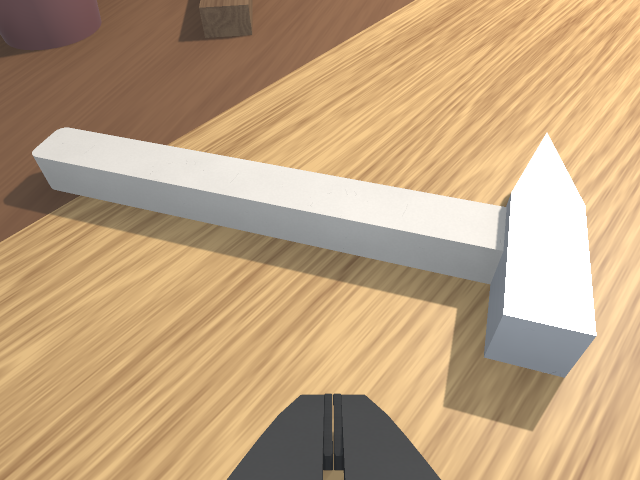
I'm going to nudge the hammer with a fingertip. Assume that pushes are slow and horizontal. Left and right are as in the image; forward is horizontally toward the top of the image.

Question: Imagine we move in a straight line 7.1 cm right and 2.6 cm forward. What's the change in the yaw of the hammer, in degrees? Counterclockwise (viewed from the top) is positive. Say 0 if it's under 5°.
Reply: 20

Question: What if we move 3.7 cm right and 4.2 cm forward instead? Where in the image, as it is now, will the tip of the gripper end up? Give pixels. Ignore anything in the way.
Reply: (446, 271)
